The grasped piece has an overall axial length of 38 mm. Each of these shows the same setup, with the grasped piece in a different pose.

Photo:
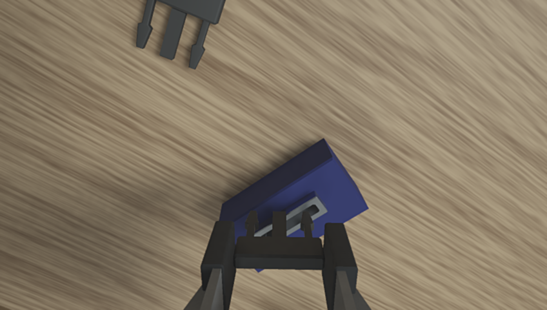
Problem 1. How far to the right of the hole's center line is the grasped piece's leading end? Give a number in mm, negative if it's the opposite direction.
-4.6
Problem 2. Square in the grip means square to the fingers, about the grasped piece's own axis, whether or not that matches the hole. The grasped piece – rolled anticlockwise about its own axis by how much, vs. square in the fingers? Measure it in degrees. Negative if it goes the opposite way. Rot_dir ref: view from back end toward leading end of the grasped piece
0.0
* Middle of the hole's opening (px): (289, 224)
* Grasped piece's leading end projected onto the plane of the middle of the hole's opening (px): (279, 212)
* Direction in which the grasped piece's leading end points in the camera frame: [0.02, -0.35, 0.94]

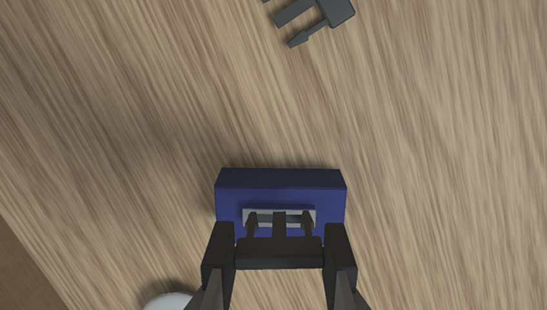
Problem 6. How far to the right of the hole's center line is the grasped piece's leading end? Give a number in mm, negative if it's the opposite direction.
0.3
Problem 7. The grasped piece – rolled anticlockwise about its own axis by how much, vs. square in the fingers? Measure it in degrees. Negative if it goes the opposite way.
2.6
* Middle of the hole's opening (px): (278, 218)
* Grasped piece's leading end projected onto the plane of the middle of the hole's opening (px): (279, 202)
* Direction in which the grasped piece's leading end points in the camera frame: [0.02, -0.35, 0.94]

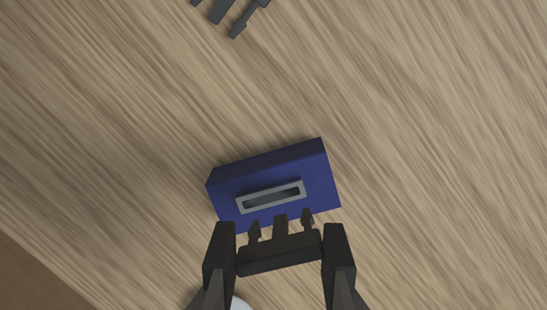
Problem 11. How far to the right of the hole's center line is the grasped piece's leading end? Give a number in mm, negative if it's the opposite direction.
6.0
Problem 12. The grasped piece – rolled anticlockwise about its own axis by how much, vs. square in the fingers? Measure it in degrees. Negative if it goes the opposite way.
17.4
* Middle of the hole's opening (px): (270, 197)
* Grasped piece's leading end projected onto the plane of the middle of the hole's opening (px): (281, 195)
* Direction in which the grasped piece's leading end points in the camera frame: [0.05, -0.30, 0.95]

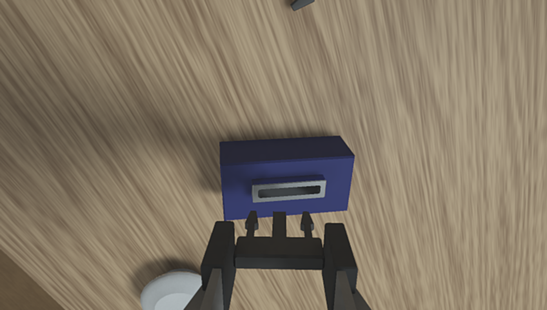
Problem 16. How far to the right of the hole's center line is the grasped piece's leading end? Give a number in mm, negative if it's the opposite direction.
-8.5
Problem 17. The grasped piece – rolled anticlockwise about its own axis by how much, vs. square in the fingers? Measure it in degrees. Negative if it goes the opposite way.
0.0
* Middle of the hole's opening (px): (289, 191)
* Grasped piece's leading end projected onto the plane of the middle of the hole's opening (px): (275, 198)
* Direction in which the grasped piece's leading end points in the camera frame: [0.02, -0.35, 0.94]
